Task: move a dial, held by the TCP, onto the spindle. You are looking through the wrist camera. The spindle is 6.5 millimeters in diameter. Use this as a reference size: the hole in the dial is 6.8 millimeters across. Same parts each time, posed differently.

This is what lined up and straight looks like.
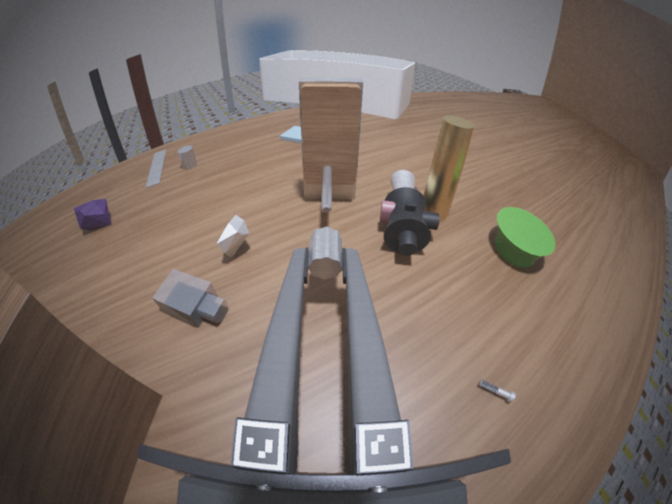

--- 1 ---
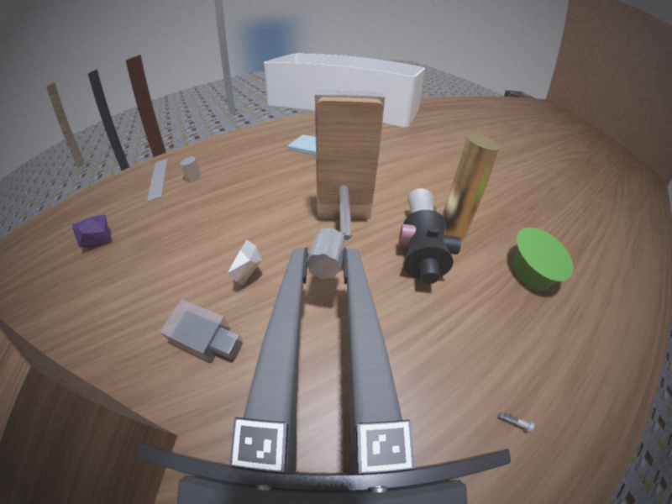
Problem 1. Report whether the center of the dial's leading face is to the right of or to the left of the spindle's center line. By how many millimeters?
left, 9 mm
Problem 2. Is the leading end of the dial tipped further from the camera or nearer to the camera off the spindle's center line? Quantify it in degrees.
further, 7°
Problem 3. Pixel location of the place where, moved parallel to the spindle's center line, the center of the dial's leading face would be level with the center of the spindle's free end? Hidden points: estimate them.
(330, 233)
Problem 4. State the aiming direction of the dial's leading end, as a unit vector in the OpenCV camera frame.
[0.17, -0.64, 0.74]

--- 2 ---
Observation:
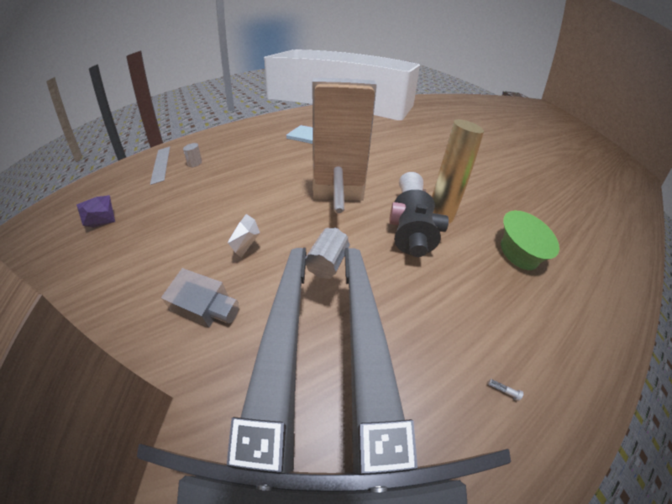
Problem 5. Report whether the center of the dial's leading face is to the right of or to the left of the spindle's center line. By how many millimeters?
left, 3 mm
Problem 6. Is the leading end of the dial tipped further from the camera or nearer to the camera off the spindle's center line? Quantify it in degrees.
further, 4°
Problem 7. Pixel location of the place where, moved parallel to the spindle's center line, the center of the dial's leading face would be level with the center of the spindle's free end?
(334, 210)
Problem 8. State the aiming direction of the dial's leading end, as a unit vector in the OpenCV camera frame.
[0.37, -0.65, 0.66]

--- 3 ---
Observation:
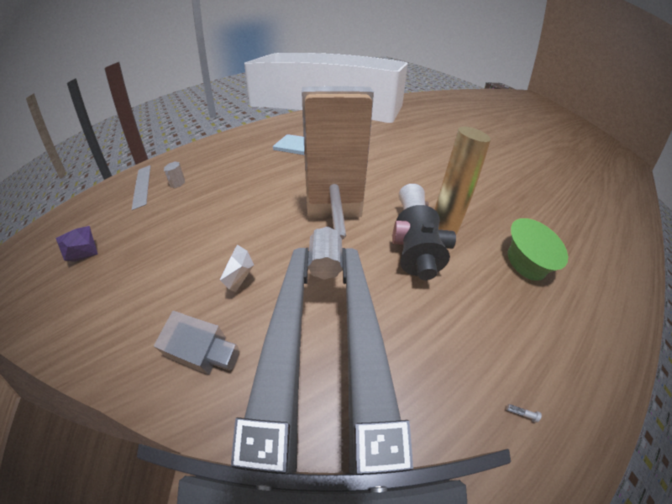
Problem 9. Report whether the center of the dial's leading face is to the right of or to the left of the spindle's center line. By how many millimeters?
left, 8 mm
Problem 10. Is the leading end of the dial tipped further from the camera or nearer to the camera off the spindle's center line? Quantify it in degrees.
0°
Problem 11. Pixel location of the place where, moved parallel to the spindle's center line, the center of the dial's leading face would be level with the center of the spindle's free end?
(325, 237)
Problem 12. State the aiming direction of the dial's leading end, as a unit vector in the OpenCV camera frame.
[0.00, -0.74, 0.68]

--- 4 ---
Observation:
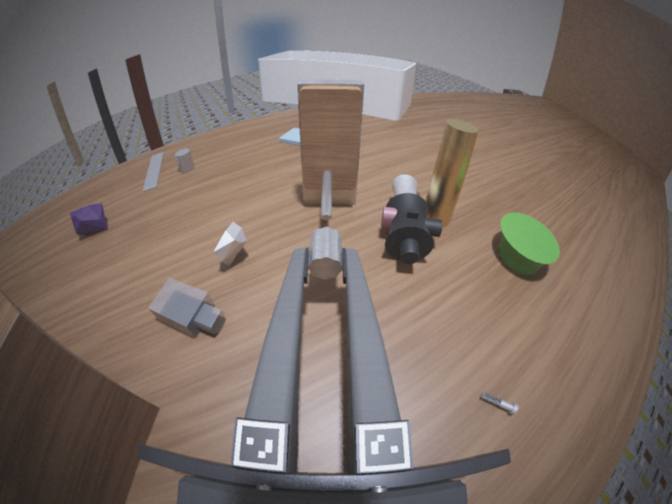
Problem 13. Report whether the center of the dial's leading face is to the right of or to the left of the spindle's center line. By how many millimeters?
0 mm
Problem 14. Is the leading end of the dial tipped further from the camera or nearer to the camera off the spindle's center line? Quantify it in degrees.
0°
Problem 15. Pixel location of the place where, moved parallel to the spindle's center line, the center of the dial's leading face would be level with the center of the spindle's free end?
(326, 217)
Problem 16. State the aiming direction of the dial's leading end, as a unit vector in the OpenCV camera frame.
[0.00, -0.74, 0.68]

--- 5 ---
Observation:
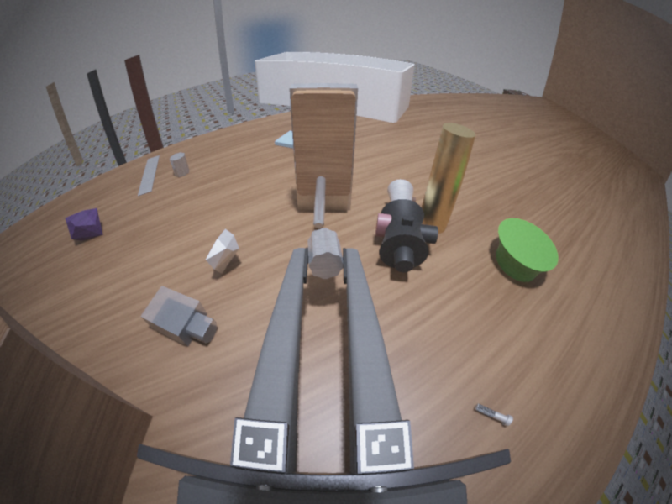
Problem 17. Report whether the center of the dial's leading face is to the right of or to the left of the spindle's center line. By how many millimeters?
right, 3 mm
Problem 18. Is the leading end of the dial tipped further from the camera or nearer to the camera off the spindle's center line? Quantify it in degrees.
further, 10°
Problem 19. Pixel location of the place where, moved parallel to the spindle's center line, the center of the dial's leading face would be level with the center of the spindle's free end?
(323, 226)
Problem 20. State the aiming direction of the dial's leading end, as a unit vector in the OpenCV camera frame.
[-0.09, -0.61, 0.79]
